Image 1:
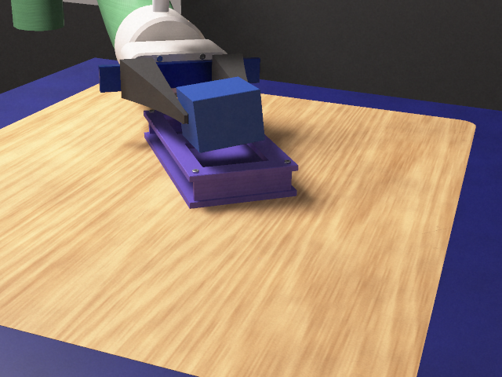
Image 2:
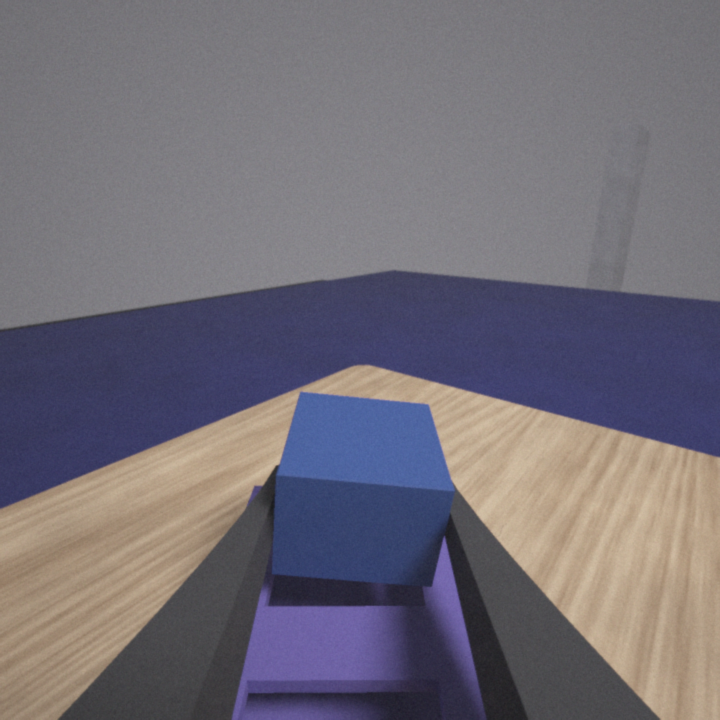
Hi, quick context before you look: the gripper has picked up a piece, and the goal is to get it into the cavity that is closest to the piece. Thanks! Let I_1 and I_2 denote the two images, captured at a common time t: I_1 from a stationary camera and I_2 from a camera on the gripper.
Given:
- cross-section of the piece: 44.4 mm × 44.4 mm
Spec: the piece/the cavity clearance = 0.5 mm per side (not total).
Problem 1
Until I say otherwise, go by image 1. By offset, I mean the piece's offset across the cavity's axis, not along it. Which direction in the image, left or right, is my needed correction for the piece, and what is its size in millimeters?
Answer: Right, 2.2 mm
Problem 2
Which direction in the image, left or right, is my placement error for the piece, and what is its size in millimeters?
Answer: Left, 2.2 mm
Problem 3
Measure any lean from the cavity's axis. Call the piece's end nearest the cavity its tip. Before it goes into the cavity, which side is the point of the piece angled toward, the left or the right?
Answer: It's angled toward the right.
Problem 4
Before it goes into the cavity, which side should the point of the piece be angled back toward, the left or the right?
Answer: It should be angled back toward the left.
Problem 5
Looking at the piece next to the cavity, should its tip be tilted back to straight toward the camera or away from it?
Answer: Its tip should be tilted back away from the camera.
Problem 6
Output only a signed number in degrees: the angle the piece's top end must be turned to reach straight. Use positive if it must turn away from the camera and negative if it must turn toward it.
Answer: -2.2
